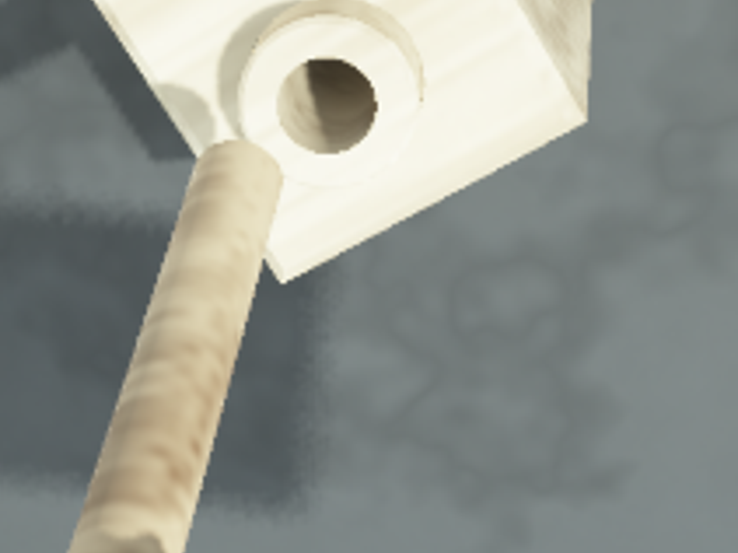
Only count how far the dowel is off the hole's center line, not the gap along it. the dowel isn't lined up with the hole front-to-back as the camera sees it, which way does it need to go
forward, toward the camera
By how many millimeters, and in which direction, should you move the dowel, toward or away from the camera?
3.8 mm toward the camera
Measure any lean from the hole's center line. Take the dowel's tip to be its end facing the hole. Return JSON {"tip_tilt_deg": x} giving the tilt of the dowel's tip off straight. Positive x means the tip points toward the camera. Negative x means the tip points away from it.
{"tip_tilt_deg": 13}
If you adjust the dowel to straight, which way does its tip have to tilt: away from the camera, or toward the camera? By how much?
Away from the camera, 13 degrees
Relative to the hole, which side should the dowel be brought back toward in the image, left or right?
Right
